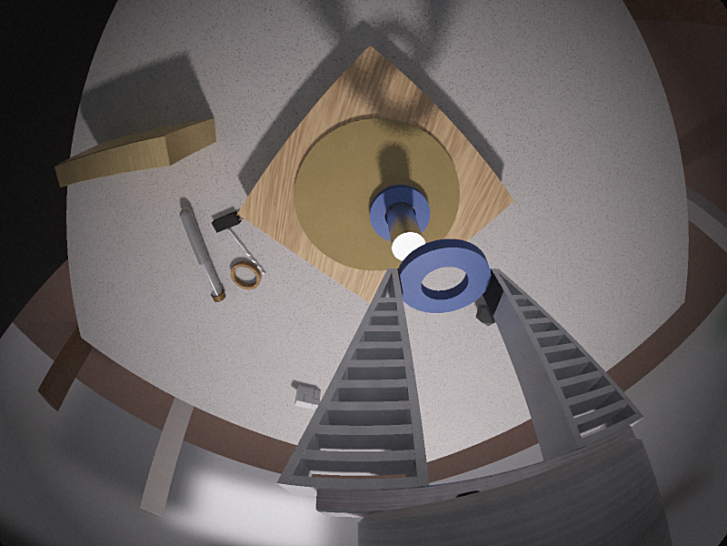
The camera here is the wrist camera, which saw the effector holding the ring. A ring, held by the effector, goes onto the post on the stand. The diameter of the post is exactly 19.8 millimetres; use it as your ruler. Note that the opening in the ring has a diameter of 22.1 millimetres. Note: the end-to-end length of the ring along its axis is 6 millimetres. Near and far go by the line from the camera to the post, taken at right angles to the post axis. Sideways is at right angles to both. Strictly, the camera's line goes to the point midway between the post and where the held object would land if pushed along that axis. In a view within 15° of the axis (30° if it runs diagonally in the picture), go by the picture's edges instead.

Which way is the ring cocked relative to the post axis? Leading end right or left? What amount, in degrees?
Right, 6 deg
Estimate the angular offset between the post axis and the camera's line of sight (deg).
33 deg
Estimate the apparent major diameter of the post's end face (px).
34 px
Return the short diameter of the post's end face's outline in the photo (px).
28 px
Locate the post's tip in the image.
(409, 247)
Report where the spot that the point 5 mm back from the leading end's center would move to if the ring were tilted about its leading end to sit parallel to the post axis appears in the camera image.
(445, 281)
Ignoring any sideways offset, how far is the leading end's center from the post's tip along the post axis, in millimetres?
36.7 mm
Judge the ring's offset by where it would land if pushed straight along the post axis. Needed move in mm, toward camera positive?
-3.6 mm
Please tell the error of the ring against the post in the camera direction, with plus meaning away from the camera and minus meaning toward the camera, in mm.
-3.6 mm
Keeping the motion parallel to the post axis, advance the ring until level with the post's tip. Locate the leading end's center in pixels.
(427, 235)
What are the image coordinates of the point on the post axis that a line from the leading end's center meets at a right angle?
(419, 288)
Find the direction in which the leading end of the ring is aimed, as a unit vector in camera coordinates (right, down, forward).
[0.05, -0.71, 0.70]
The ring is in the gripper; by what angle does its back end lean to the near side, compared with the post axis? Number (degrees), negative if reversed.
-7
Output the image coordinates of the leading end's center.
(443, 274)
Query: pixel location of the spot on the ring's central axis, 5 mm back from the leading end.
(444, 282)
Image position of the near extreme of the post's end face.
(404, 233)
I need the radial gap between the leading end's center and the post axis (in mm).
13.0 mm
